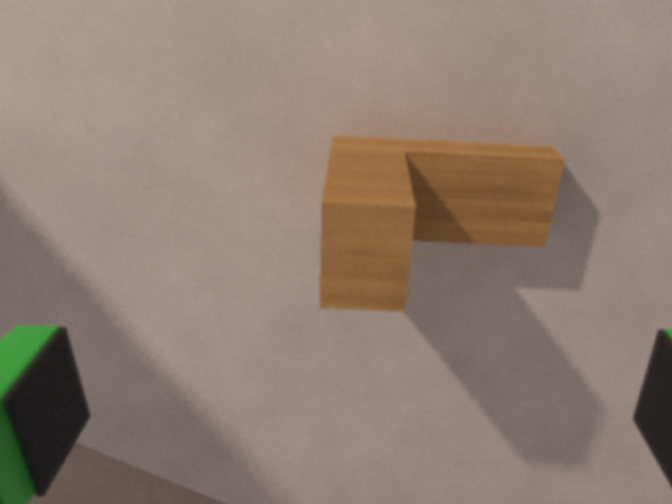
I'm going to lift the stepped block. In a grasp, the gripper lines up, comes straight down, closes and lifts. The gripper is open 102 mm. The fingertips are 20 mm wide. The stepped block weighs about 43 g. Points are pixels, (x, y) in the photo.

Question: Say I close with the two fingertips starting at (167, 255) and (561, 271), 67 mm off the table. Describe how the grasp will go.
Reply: The fingers miss it, and close on air.
